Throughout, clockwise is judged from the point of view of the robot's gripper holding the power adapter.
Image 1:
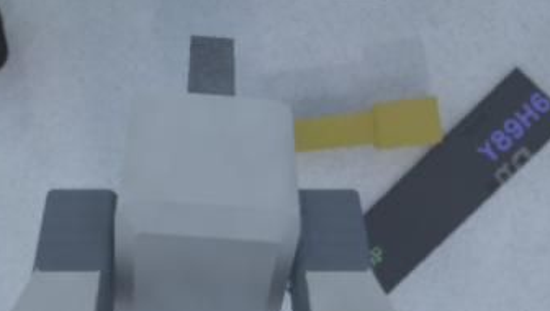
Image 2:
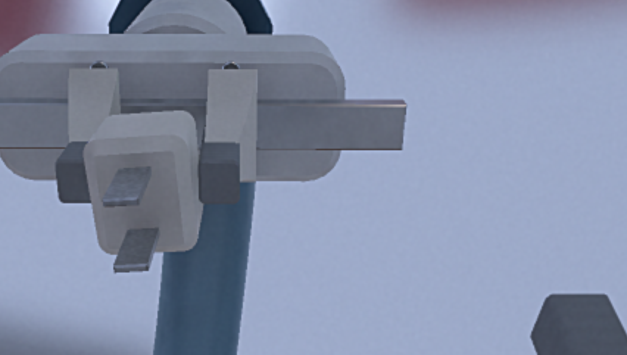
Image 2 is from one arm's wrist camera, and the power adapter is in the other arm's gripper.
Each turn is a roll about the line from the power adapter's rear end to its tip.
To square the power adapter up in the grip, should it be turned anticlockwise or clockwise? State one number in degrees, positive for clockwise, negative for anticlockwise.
-4.5
